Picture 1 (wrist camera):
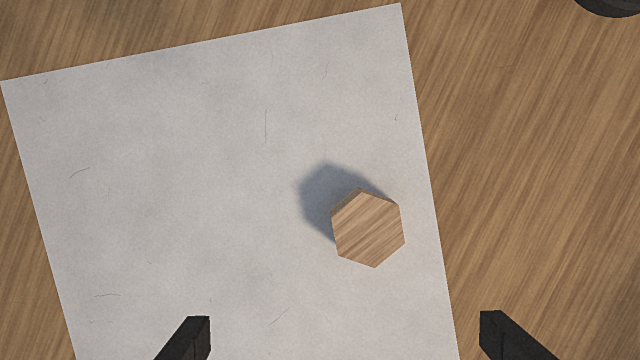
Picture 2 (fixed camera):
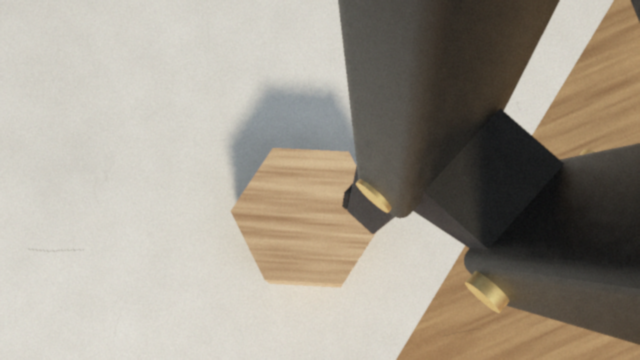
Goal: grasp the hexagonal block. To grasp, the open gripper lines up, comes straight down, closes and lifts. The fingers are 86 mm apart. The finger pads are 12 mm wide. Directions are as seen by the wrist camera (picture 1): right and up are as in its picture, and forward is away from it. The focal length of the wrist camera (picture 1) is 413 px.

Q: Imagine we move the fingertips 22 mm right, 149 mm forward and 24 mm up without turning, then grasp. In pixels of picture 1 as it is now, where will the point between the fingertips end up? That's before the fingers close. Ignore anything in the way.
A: (364, 215)

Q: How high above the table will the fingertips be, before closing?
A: 13 mm

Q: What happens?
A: It's held firmly, and lifts cleanly.
